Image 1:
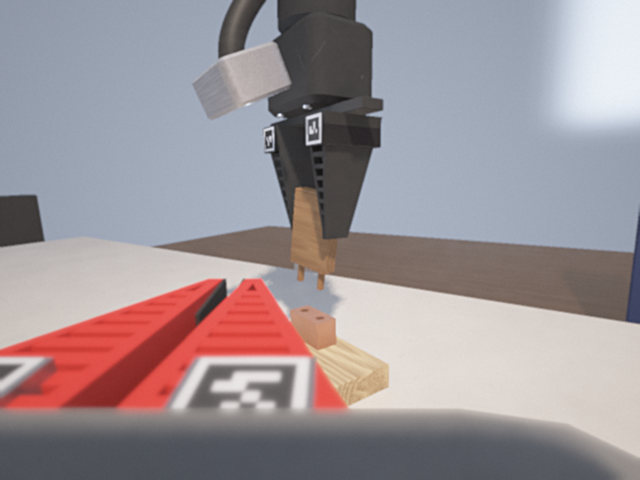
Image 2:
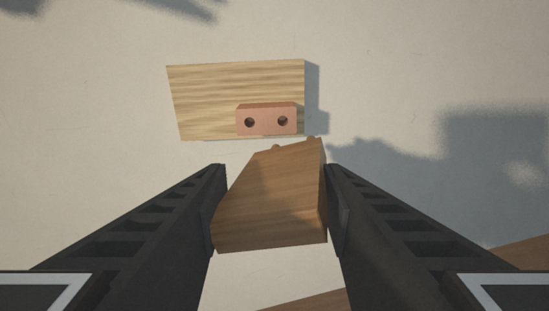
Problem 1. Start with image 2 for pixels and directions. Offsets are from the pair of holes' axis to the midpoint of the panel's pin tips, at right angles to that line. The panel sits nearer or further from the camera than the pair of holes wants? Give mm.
Further, 8 mm.
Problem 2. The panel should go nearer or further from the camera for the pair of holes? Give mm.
Nearer, 8 mm.
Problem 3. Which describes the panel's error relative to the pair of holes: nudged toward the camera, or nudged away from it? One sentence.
It's nudged away from the camera.
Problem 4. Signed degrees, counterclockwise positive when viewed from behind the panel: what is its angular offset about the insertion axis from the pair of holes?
+16
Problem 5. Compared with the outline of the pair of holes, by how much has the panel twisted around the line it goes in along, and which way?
Anticlockwise, 16°.
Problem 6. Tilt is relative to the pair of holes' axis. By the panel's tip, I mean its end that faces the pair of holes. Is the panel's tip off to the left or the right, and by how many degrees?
The right, 11°
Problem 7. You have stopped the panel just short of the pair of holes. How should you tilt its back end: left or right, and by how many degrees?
Right, 11°
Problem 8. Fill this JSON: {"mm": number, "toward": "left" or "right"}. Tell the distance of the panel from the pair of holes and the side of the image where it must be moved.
{"mm": 14, "toward": "left"}
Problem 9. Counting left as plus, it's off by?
-14 mm
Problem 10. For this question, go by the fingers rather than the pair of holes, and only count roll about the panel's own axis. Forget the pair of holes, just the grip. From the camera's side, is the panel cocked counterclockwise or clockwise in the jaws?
counterclockwise
